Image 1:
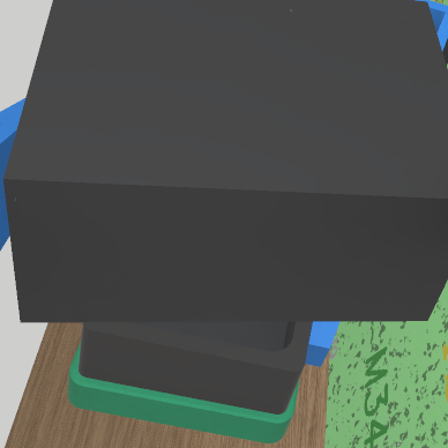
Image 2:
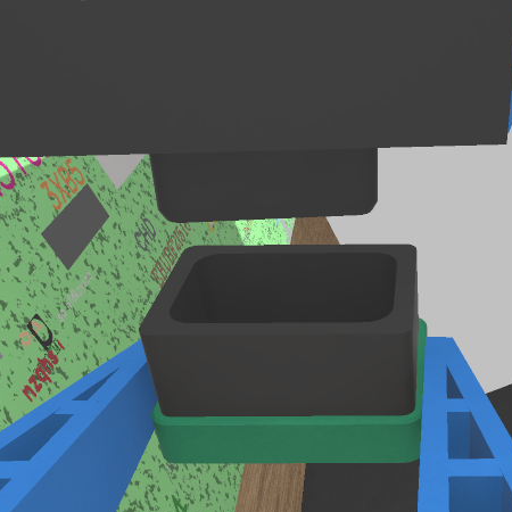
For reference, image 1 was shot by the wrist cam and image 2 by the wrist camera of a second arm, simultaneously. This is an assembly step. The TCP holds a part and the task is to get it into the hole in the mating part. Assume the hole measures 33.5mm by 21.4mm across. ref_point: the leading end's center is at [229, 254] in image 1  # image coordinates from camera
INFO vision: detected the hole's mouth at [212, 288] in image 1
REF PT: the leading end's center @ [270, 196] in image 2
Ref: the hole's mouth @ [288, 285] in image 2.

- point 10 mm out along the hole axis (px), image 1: [220, 255]
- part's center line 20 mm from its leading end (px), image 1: [242, 180]
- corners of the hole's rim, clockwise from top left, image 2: [199, 253], [398, 252], [392, 322], [162, 323]
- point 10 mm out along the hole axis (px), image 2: [280, 227]
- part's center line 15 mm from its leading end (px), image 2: [262, 93]
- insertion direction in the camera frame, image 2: [0.01, 0.82, 0.57]
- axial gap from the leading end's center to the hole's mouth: 13.9 mm
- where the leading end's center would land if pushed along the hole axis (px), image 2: [281, 277]
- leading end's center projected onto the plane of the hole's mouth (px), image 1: [217, 301]

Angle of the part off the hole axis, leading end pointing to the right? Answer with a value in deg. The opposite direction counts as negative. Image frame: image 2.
-3

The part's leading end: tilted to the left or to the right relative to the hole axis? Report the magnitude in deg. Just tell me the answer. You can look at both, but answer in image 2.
3° left

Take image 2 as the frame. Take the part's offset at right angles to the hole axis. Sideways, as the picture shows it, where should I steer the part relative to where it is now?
Further right

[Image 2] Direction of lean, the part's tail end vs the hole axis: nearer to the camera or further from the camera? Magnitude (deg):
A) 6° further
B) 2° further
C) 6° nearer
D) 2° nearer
B

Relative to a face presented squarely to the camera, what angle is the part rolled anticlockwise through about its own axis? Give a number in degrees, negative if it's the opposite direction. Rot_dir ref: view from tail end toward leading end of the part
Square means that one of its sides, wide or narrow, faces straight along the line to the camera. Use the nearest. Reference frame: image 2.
0

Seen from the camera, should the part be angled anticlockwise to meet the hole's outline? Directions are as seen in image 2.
No

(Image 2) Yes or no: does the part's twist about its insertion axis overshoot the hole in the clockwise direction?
No

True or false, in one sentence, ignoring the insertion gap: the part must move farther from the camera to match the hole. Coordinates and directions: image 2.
False, it must not move farther from the camera.

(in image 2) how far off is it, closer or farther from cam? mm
farther, 2.9 mm

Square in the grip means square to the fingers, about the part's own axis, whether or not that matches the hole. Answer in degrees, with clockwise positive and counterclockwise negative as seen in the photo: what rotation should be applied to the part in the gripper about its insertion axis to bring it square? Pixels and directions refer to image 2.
+10°

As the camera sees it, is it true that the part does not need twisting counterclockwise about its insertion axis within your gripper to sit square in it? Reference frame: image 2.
Yes

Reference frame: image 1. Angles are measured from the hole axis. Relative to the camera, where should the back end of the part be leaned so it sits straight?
Away from the camera

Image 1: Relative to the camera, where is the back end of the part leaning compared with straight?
Toward the camera
